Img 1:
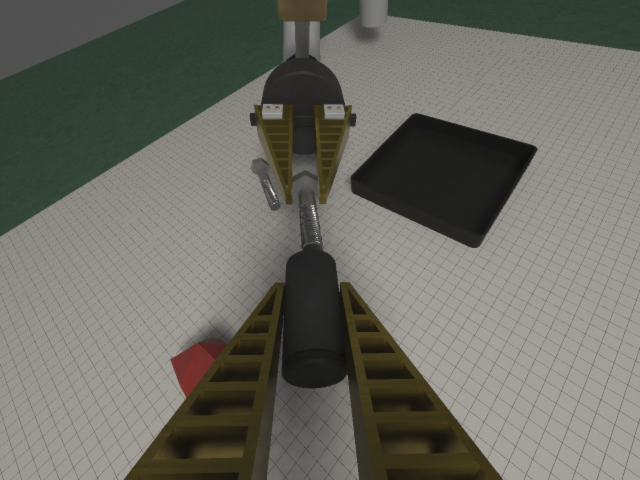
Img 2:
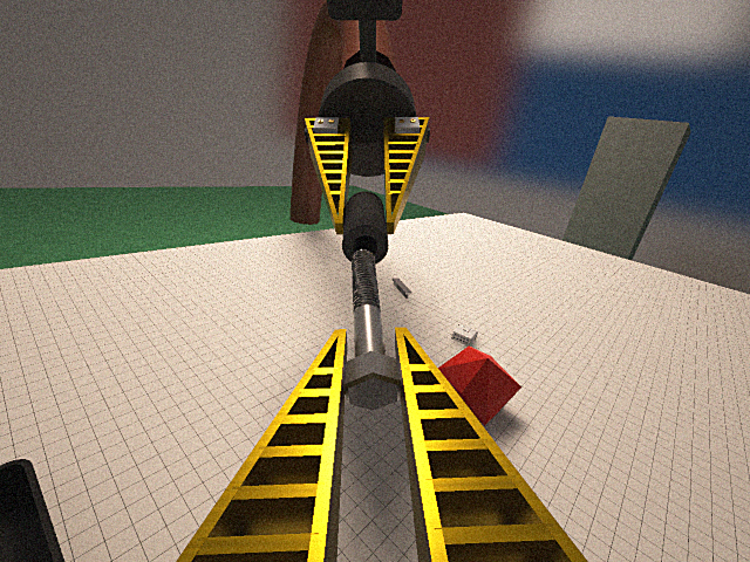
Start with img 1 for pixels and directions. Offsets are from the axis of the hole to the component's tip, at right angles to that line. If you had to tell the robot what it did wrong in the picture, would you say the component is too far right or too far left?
I'd say it's too far right.
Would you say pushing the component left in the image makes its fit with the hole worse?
No
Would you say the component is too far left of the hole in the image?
No
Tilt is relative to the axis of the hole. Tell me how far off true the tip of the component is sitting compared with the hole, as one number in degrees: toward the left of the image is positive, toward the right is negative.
-2°
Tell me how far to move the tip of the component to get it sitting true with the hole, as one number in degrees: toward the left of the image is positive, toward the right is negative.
2°
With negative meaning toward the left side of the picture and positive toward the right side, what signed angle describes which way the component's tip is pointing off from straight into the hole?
+2°
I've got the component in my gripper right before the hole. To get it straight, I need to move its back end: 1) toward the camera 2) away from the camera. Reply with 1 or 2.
1
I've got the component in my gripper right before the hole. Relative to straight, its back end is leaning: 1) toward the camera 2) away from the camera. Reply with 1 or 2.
2
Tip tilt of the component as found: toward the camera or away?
As found, the tip is tilted 6° toward the camera.
